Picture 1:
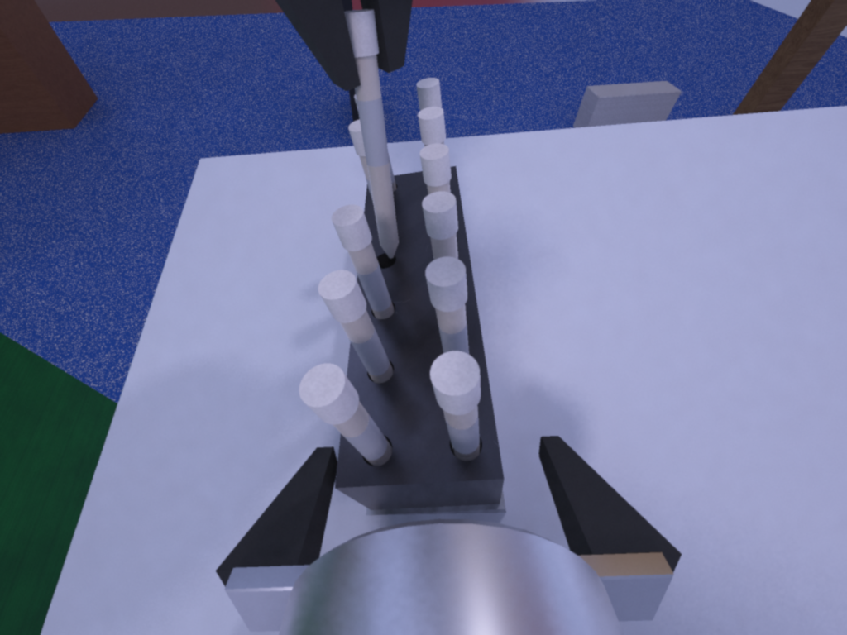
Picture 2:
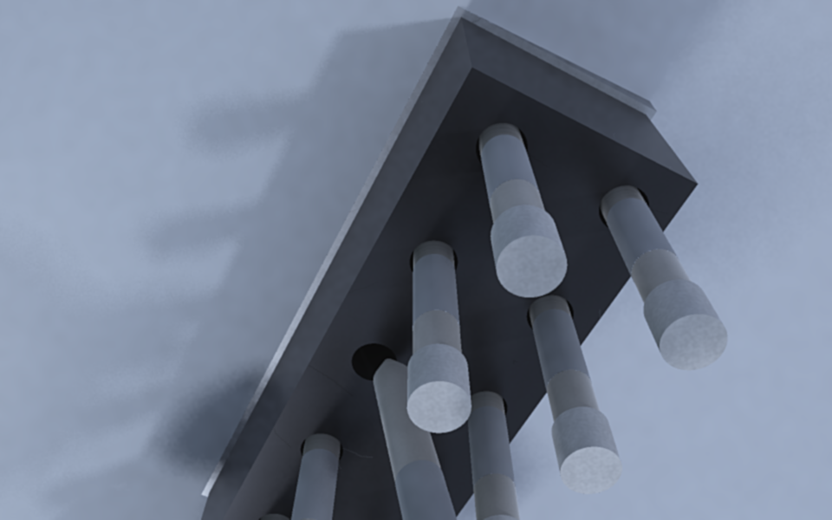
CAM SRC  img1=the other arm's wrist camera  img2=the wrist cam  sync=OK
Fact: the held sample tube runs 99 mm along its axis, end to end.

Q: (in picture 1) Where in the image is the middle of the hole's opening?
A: (385, 260)
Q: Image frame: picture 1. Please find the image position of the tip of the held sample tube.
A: (391, 256)
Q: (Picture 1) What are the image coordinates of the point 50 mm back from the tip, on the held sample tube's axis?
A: (377, 160)
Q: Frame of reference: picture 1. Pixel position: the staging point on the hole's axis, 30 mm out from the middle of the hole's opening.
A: (370, 214)
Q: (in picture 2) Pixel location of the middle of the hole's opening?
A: (374, 362)
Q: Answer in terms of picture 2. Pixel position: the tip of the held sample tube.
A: (388, 362)
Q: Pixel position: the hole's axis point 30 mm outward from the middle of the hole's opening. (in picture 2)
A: (368, 440)
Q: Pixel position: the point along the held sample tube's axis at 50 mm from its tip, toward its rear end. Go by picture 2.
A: (420, 483)
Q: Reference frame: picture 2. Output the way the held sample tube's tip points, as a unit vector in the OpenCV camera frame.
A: [-0.15, -0.37, 0.92]
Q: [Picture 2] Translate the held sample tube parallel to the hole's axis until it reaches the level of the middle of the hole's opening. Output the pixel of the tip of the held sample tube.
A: (388, 361)
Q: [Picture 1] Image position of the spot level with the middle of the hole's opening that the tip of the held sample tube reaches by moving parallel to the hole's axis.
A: (391, 257)
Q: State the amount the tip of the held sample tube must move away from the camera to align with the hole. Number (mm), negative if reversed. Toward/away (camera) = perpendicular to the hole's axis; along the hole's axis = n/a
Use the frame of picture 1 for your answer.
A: -1.0
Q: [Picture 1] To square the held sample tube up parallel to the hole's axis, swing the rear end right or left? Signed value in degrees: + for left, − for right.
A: 7
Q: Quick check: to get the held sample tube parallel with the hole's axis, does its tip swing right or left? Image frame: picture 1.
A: right
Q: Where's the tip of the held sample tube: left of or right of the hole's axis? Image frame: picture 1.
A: right
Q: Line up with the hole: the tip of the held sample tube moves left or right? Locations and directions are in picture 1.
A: left
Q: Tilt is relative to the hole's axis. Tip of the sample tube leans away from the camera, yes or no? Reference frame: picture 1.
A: No
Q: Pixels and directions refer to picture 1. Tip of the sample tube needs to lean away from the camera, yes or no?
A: Yes
